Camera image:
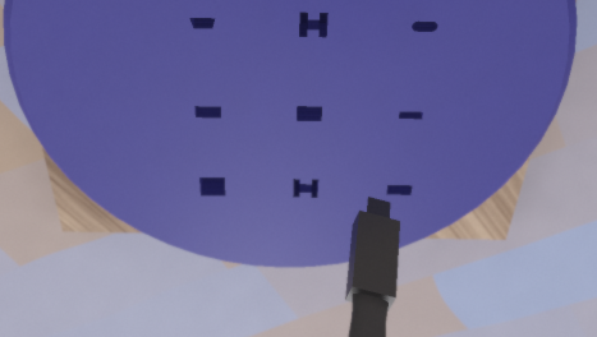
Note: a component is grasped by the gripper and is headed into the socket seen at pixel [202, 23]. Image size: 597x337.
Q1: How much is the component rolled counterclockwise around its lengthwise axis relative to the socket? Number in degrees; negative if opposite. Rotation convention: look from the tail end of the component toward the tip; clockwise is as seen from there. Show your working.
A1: Across its tip, its midline runs from [366, 199] to [388, 205]
Matched to the socket, that would run from [366, 201] to [389, 203]
So it's rolled about 13° clockwise
Final answer: -13
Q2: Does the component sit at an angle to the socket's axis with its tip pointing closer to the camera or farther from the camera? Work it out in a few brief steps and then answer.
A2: Tip at [377, 202]
20 mm back along its center line: [370, 295]
If it were straight, that would be at [386, 293]
The difference has a component of 3.7 px farther from the camera
At about 4.28 px/mm, that's 3.7 / 4.28 = 0.9 mm
Its tail end leans asin(0.9 / 20) = 3° that way, so its tip points closer to the camera
Final answer: Closer
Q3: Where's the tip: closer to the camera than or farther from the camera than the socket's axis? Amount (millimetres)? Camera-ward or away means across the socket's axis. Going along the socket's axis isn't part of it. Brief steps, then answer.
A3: Tip at [377, 202], socket at [202, 23]
Gap along the axis ≈ 28.7 mm
Pushed straight in, it lands at [367, 99]
Its miss has a component of 74.8 px farther from the camera
Scale that way ≈ 4.56 px/mm
Offset = 74.8 / 4.56 = 16.4 mm
Final answer: Farther, 16.4 mm
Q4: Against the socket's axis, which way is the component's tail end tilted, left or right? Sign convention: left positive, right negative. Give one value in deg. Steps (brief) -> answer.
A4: Tip at [377, 202]
20 mm back along its center line: [370, 295]
If it were straight, that would be at [386, 293]
The difference has a component of 15.1 px left
At about 6.58 px/mm, that's 15.1 / 6.58 = 2.3 mm
Its tail end leans asin(2.3 / 20) = 7° that way, so its tip points right
Final answer: +7
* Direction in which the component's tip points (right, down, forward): [0.14, -0.75, 0.65]
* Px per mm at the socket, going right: 5.6
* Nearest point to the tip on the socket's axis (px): [188, 123]
